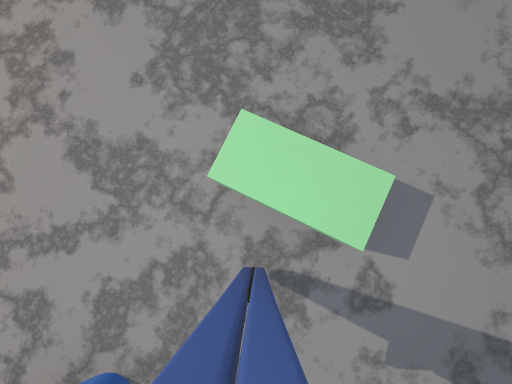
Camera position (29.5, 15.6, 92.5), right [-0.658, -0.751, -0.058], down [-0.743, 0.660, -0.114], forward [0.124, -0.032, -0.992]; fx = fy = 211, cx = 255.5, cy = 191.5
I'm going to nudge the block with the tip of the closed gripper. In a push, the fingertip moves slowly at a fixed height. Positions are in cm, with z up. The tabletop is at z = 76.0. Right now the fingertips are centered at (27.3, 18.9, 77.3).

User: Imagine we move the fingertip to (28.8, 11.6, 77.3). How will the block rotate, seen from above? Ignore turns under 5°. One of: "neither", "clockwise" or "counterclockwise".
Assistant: counterclockwise

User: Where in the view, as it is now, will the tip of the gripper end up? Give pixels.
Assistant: (317, 186)
